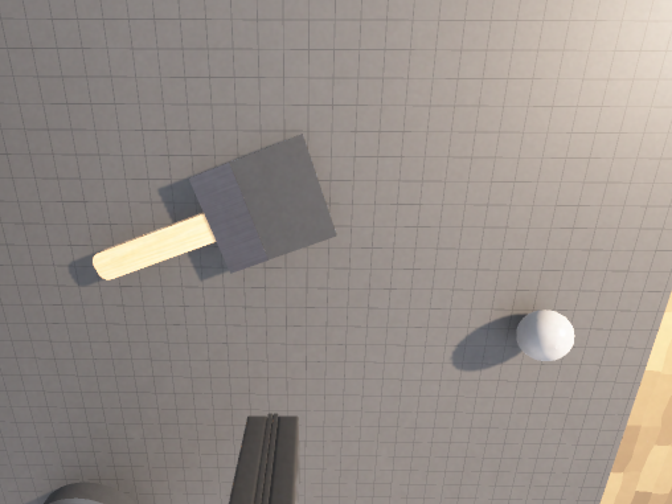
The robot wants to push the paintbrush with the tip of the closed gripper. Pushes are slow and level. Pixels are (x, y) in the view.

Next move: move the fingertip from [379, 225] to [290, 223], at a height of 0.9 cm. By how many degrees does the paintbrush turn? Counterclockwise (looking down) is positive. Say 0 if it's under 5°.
0
